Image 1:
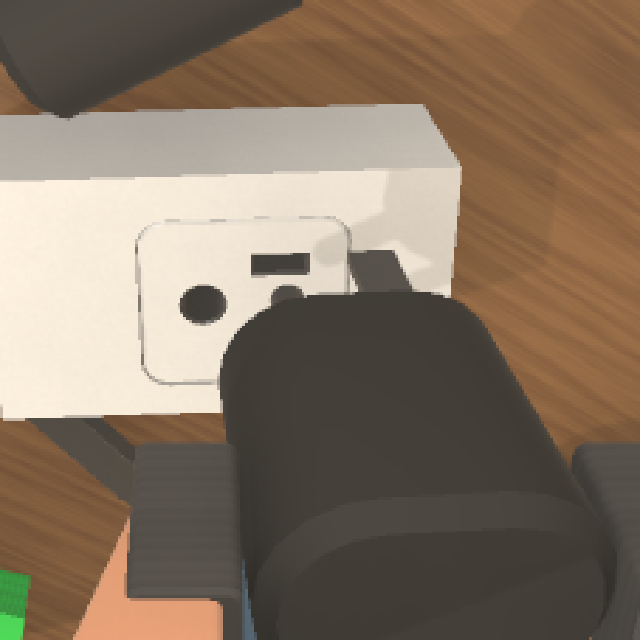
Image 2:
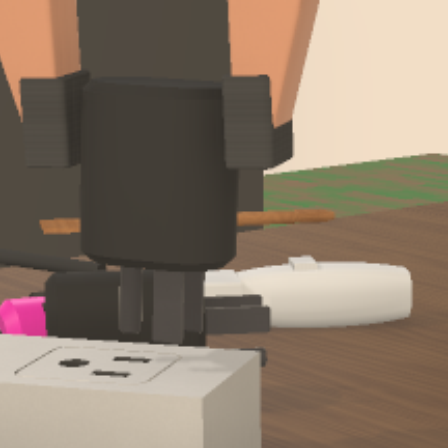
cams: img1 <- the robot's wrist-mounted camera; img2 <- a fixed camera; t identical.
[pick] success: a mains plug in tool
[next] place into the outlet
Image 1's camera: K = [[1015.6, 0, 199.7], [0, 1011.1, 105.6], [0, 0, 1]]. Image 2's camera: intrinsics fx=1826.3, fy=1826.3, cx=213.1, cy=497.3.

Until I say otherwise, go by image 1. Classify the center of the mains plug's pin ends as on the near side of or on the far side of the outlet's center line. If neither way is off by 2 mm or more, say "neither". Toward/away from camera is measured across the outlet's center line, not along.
near side
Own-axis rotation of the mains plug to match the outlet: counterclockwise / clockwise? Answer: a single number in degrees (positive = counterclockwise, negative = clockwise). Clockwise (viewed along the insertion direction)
1
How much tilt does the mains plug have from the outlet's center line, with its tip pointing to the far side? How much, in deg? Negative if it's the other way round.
1
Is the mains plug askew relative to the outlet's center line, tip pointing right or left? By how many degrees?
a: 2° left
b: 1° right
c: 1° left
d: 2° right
a
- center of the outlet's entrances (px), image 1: (244, 303)
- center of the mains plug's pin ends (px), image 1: (329, 295)
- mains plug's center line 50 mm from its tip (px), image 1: (433, 588)
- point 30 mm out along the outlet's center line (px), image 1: (262, 448)
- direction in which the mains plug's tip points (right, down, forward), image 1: [-0.07, -0.36, 0.93]
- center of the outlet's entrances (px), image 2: (99, 364)
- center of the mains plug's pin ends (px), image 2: (155, 334)
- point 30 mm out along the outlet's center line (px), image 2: (94, 225)
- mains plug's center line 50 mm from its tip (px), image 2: (161, 96)
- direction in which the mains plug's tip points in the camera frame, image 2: [-0.03, 0.95, 0.30]
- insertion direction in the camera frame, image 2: [0.01, 0.95, 0.32]
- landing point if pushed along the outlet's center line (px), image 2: (156, 362)
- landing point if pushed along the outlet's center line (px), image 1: (322, 271)
